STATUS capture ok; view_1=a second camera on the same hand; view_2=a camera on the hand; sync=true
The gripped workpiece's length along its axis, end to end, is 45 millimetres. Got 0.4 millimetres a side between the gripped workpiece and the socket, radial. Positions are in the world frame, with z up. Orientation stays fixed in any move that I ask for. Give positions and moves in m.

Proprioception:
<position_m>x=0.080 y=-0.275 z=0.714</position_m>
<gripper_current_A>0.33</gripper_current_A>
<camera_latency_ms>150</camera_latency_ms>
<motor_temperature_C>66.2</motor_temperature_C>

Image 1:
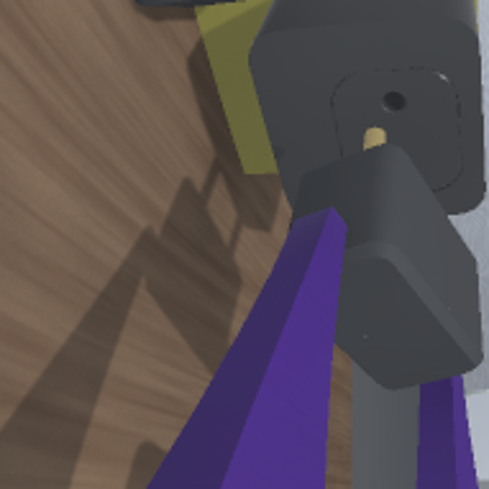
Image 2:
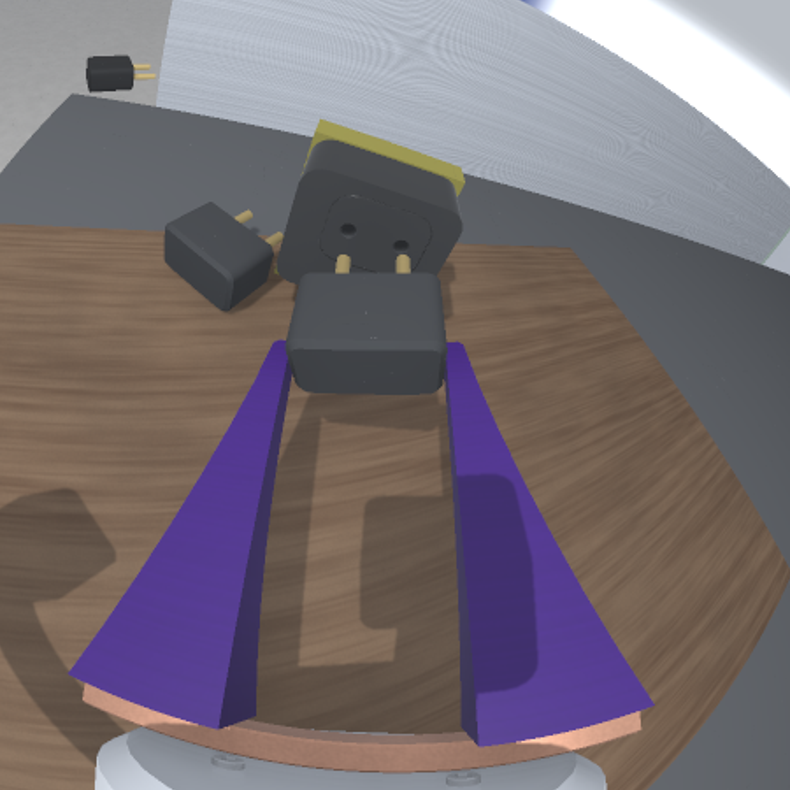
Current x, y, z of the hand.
x=0.080 y=-0.275 z=0.714
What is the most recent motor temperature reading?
66.2 C
